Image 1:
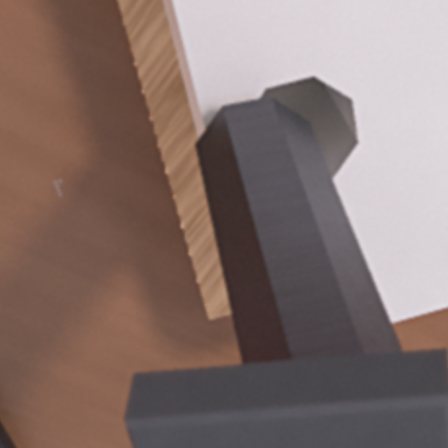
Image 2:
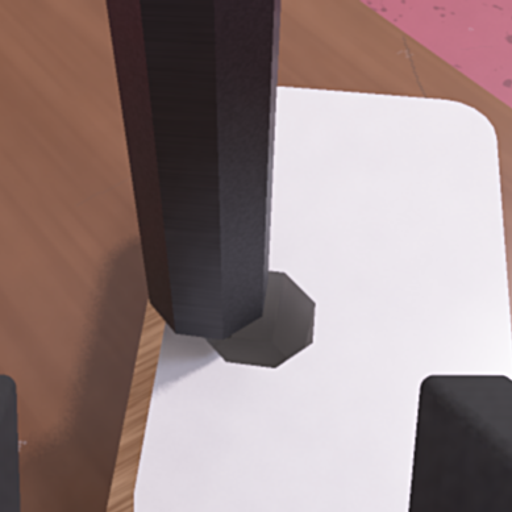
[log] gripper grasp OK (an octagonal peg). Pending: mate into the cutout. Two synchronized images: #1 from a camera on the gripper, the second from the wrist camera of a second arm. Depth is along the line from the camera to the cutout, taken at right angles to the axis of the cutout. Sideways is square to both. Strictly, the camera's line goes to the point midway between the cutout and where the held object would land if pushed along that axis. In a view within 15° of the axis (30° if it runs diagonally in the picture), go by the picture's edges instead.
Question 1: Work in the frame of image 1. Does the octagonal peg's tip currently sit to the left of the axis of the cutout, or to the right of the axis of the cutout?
Left
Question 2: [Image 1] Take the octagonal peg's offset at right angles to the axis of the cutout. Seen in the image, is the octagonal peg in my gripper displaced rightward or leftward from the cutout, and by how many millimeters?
Leftward, 9.3 mm
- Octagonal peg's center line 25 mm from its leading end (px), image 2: (204, 203)
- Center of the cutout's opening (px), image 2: (256, 315)
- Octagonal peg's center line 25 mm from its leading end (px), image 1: (275, 217)
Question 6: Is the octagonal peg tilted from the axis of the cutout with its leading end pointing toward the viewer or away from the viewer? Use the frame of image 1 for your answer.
Away
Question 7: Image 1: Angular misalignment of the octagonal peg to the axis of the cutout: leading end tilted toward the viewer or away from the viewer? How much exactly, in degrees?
4 degrees away
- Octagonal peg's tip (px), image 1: (256, 155)
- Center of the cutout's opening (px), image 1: (300, 136)
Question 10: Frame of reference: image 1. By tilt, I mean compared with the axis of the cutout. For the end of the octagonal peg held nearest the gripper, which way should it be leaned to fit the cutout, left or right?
right
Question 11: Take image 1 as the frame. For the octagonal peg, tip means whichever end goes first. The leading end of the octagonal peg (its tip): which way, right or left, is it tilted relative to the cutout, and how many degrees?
Right, 3°
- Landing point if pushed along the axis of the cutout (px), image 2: (208, 304)
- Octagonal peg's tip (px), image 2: (209, 291)
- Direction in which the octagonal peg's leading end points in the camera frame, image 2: [0.11, 0.58, 0.80]
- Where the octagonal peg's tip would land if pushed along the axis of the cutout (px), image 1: (250, 143)
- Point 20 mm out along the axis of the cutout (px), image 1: (325, 185)
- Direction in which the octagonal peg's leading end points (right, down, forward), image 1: [-0.20, -0.62, 0.76]
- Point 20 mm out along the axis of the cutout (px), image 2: (264, 256)
